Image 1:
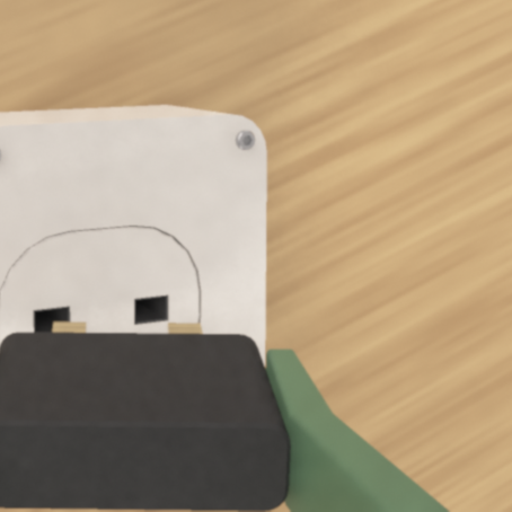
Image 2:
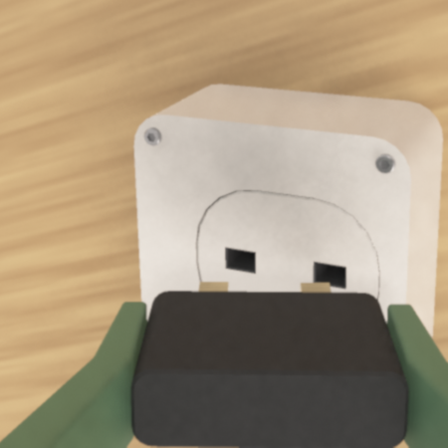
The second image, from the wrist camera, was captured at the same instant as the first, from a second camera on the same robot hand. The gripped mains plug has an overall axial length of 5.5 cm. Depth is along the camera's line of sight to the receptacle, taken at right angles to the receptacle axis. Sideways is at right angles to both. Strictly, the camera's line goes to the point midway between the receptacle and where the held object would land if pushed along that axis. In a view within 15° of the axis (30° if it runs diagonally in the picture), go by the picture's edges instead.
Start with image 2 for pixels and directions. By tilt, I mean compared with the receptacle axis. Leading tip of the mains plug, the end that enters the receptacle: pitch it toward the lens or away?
Toward the lens

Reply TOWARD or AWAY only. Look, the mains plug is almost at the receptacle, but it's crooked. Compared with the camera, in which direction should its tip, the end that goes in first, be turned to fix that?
TOWARD

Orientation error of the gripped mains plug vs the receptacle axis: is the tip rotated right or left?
left

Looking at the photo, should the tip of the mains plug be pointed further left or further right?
It should be pointed further right.
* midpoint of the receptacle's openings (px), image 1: [102, 315]
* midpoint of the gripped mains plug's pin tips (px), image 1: [126, 331]
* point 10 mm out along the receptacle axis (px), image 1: [122, 327]
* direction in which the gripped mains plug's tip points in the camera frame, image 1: [0.02, -0.22, 0.97]
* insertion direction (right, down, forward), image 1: [-0.37, -0.12, 0.92]
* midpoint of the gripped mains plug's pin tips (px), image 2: [264, 289]
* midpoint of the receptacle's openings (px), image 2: [284, 267]
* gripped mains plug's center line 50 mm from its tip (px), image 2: [268, 396]
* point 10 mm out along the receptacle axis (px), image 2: [268, 285]
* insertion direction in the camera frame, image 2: [0.41, -0.29, 0.87]
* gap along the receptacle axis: 12.5 mm
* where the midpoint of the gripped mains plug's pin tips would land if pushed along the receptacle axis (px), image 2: [284, 267]
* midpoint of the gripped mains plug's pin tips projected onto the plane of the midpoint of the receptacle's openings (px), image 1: [102, 315]
